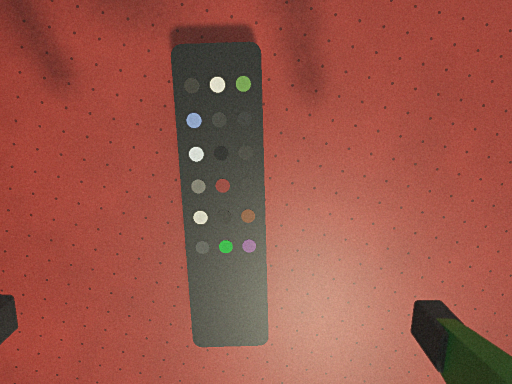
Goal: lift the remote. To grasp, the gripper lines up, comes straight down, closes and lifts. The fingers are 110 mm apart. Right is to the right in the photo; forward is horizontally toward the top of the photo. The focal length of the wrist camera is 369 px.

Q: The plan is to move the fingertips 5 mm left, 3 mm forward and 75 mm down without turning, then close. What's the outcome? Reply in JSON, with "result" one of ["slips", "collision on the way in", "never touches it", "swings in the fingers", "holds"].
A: {"result": "never touches it"}

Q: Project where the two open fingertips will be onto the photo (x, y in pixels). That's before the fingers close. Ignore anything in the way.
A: (105, 220) and (337, 223)

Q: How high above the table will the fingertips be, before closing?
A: 27 mm
